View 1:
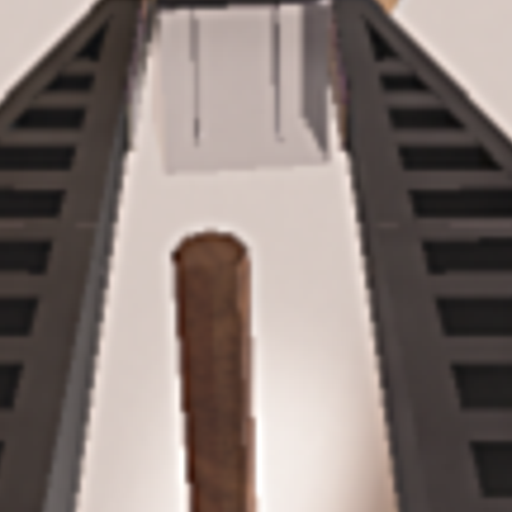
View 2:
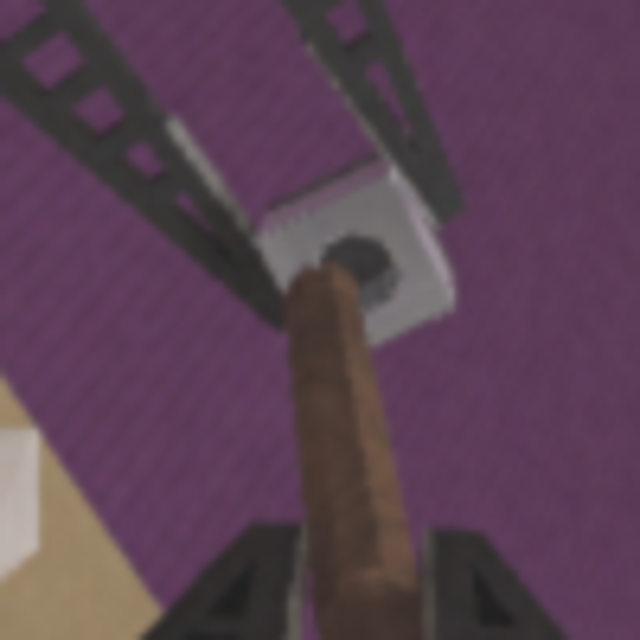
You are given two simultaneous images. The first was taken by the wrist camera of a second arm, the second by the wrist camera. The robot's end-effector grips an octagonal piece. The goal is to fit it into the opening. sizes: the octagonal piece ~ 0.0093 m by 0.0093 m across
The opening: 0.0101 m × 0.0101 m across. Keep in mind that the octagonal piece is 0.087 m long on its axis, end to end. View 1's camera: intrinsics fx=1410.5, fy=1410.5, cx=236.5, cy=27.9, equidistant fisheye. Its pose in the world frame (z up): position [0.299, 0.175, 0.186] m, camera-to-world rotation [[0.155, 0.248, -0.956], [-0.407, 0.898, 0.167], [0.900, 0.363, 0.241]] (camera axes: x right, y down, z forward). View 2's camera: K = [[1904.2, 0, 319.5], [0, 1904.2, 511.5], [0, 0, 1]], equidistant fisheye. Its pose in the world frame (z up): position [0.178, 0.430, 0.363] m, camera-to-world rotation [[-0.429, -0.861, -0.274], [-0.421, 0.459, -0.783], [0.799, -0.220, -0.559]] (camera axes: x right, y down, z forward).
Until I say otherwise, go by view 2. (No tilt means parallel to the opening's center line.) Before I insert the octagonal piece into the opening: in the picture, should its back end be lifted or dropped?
Lifted
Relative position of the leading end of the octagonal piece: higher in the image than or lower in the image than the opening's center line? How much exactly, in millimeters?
Lower, 0.5 mm
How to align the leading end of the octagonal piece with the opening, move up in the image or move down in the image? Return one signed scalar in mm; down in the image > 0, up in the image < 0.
-0.5
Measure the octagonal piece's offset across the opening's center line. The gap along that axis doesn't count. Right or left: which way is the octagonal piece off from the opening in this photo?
It's off to the left.
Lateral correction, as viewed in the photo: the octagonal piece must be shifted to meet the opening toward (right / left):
Right
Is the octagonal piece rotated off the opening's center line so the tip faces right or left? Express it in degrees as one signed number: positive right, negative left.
-5
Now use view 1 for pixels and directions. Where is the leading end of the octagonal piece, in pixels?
[210, 247]
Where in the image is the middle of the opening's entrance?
[236, 142]
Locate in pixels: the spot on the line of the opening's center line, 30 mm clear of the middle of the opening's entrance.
[240, 354]
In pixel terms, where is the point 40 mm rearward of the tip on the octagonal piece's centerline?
[221, 485]
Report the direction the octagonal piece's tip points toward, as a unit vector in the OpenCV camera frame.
[-0.03, -0.92, -0.38]
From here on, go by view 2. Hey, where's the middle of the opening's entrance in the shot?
[355, 273]
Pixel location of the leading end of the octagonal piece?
[321, 298]
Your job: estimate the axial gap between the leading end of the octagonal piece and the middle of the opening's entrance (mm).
13.5 mm
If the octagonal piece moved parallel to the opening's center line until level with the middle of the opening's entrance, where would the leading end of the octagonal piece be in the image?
[325, 276]
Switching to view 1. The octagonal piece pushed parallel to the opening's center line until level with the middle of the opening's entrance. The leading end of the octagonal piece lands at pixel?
[207, 148]
